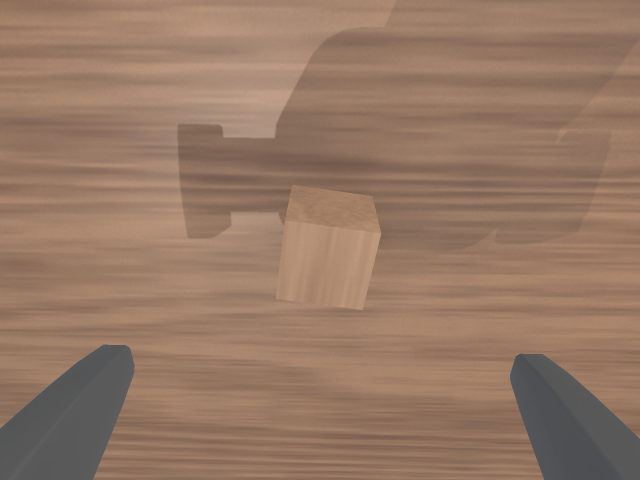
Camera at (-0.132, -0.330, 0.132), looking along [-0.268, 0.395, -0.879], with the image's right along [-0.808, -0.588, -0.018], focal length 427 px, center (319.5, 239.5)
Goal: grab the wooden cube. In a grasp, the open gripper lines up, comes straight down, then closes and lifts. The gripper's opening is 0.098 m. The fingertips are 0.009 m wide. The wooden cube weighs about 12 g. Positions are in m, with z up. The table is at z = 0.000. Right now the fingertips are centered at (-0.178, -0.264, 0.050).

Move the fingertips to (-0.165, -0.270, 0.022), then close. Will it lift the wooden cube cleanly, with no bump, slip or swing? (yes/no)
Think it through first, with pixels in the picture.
Open fingertips: (136, 259) and (459, 266)
Their height above the table: 0.022 m
Way in: clear.
The fingers overlap it by 0.005 m from their tips.
Width at the pads: 0.027 m
Once gripped, the pads press on it head-on.
Weight: about 12 g
Center of mass: (326, 245), 0.002 m horizontally from the middle of where it's gripped
The pads can hold that.
Answer: yes

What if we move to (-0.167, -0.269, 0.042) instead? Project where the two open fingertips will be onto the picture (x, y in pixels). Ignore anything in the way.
(114, 303) and (485, 311)

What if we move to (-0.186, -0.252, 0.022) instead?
(173, 329) and (467, 335)

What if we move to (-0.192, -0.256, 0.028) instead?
(187, 341) and (493, 348)

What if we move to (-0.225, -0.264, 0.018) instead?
(291, 350) and (568, 356)

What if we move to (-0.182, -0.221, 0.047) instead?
(87, 440) and (406, 447)
